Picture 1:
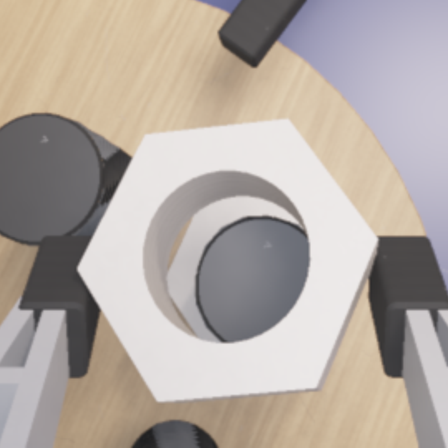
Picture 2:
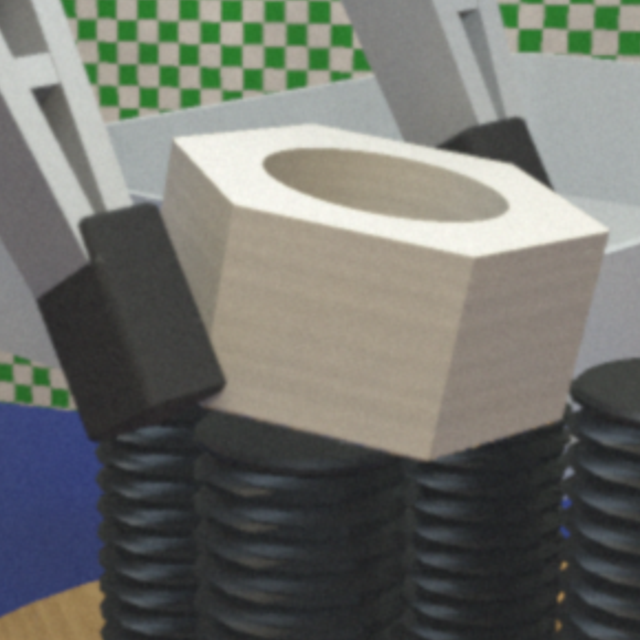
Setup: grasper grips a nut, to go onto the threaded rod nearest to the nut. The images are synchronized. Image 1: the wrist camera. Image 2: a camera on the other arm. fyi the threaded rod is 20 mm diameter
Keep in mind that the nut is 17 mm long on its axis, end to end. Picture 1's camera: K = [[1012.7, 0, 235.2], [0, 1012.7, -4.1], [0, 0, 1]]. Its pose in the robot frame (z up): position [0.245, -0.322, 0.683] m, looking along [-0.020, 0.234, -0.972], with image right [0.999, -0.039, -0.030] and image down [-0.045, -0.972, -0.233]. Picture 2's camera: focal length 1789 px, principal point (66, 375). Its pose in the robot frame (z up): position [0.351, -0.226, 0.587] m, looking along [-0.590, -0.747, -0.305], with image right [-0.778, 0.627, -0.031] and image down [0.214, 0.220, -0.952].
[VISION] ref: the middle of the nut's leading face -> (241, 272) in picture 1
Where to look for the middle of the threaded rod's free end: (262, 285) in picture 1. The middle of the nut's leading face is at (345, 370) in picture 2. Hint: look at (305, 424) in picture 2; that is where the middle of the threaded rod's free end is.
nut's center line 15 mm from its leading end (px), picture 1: (227, 256)

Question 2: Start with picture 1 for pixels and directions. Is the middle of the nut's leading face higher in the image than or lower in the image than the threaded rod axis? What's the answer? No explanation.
higher

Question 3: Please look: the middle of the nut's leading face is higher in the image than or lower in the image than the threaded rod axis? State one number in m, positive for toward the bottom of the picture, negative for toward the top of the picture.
-0.0019
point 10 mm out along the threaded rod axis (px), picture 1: (262, 288)

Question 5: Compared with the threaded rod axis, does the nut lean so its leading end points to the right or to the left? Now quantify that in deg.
right, 5 degrees

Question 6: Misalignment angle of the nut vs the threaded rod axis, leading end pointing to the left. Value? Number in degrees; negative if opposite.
-5
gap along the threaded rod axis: 0.0048 m
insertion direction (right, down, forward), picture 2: [0.03, 0.95, 0.31]
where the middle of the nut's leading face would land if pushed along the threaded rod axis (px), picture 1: (242, 271)

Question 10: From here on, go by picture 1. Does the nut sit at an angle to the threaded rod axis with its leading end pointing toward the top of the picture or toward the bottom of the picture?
down

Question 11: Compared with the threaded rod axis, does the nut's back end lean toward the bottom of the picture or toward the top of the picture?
up

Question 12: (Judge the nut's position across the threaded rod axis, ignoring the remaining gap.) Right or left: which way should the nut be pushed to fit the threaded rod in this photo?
It should be pushed to the right.
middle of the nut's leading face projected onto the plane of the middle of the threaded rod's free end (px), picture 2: (344, 422)
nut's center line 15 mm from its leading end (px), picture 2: (380, 205)

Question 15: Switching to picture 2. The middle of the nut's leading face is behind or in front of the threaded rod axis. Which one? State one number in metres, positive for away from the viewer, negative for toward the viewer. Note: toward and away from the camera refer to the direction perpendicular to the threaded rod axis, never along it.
+0.0007

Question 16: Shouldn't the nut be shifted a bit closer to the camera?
Yes
